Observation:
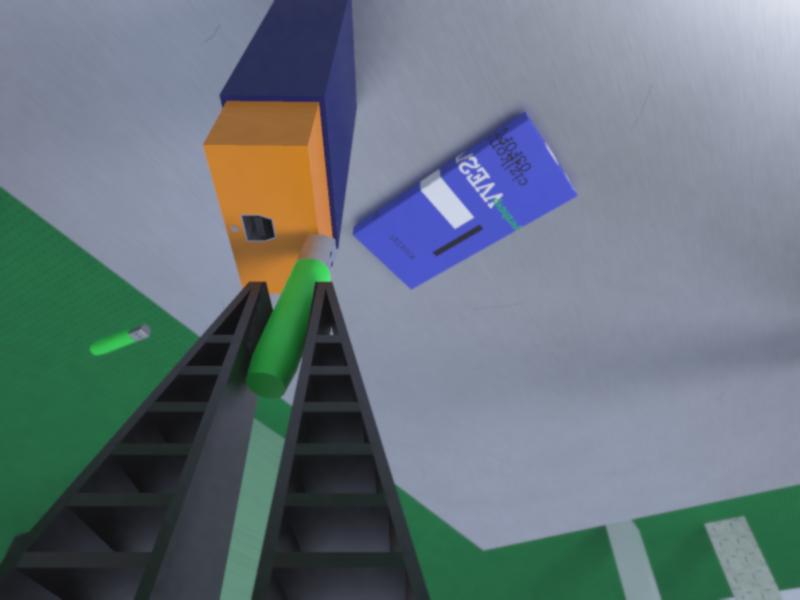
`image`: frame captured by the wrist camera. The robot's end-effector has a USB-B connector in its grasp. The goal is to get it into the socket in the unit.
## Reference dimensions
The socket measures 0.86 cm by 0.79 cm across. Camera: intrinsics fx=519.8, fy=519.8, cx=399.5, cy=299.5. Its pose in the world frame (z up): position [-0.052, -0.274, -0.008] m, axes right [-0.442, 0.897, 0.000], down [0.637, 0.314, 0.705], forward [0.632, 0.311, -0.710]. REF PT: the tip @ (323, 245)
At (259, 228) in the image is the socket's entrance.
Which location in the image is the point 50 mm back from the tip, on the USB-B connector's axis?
(265, 384)
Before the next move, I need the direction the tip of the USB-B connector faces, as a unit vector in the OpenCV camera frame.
[0.14, -0.67, 0.73]
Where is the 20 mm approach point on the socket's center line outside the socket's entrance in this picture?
(243, 276)
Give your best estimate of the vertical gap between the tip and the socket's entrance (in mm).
1.7 mm
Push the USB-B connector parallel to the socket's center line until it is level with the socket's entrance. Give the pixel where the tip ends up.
(324, 241)
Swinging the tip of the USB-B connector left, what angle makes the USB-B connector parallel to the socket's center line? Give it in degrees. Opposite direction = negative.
8.2
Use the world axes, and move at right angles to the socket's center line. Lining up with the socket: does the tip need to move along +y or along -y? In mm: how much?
-y, 17.9 mm
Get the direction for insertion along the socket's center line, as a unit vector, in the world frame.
[0.00, 0.00, -1.00]
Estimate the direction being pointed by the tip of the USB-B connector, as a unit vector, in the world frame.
[-0.03, 0.14, -0.99]
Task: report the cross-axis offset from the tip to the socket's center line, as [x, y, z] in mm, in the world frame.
[3.5, -17.9, 0.0]
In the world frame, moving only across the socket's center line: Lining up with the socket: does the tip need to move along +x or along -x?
+x
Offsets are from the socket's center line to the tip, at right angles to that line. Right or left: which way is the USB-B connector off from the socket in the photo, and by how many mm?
Right, 18.3 mm
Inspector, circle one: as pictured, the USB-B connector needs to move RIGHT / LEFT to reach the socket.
Left
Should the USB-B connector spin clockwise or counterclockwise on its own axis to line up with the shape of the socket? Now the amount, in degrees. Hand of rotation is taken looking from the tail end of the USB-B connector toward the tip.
Clockwise, 0.7°
